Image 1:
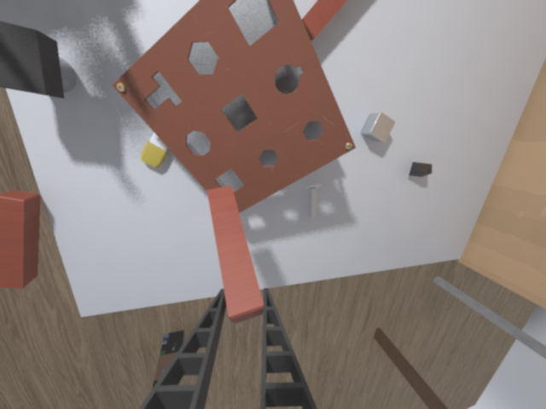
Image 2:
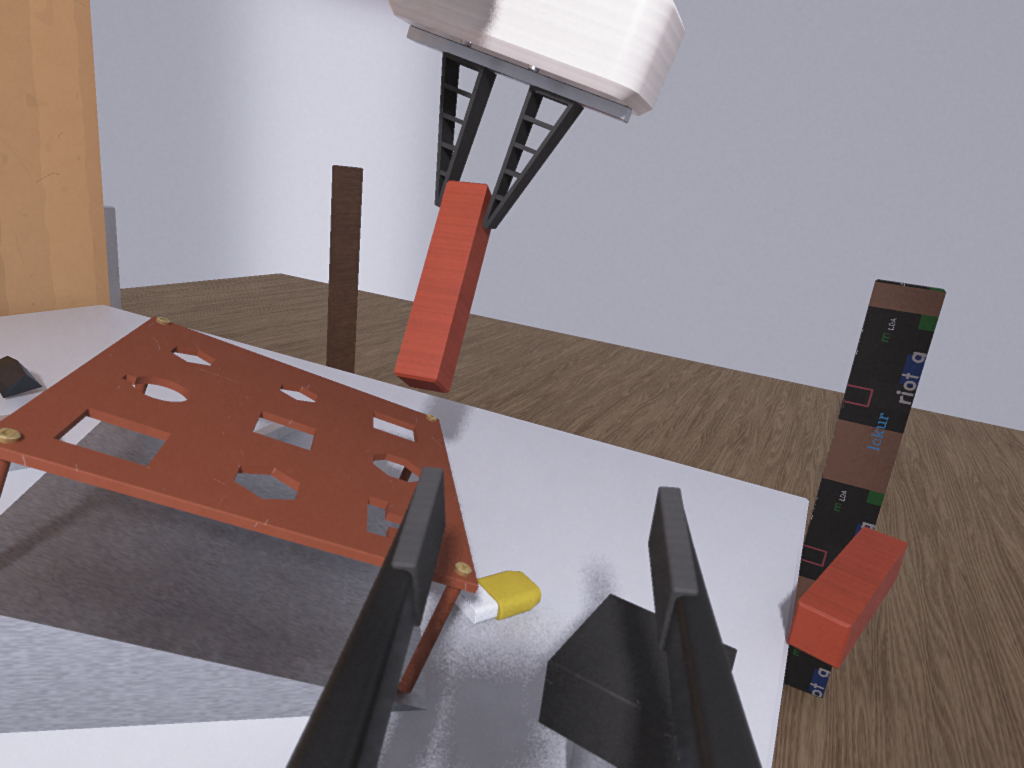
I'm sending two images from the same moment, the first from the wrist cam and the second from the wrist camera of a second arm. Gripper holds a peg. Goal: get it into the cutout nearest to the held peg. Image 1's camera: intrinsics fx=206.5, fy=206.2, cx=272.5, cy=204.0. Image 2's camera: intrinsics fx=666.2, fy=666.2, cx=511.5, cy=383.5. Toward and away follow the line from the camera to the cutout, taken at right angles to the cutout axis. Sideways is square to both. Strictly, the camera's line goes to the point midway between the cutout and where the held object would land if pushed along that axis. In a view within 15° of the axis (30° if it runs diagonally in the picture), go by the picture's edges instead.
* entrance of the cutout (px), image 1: (229, 182)
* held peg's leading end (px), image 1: (220, 194)
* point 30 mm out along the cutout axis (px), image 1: (223, 197)
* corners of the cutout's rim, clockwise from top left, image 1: (213, 179), (231, 168), (244, 185), (227, 196)
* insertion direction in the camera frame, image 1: [0.00, -0.51, 0.86]
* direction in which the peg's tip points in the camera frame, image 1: [-0.31, -0.76, 0.57]
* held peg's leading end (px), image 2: (421, 384)
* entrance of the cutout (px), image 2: (395, 426)
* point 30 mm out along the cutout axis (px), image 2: (420, 370)
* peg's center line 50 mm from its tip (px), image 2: (448, 286)
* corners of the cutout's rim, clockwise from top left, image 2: (373, 410), (415, 425), (418, 442), (373, 427)
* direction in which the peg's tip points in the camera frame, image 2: [-0.22, 0.95, -0.24]
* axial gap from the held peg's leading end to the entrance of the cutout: 24.1 mm
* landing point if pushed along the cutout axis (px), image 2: (401, 429)
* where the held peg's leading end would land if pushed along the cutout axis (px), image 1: (225, 183)
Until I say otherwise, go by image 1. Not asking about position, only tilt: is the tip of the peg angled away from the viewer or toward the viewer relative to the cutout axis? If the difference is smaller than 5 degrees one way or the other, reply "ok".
toward
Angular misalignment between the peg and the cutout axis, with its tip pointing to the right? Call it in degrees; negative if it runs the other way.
-26
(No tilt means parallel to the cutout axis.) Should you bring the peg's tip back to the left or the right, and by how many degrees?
The right, 26°
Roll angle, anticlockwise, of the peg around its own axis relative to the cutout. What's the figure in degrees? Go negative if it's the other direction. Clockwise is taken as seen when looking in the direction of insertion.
-32
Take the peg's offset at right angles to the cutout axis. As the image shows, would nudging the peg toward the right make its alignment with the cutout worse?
No
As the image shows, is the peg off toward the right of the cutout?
No
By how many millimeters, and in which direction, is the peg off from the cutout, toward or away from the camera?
2.0 mm away from the camera
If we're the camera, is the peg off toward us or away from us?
away from us
